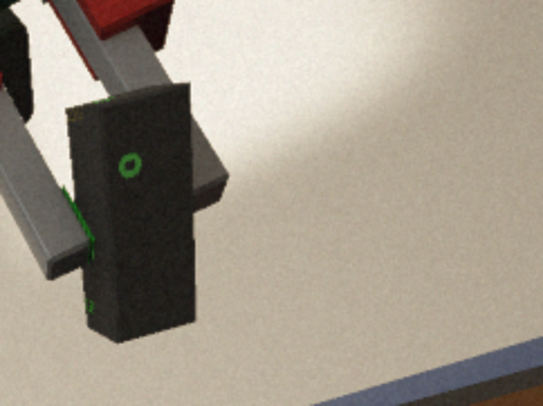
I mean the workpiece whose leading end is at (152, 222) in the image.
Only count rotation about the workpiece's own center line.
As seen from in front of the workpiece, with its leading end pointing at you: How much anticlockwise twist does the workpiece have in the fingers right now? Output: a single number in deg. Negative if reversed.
-9.7
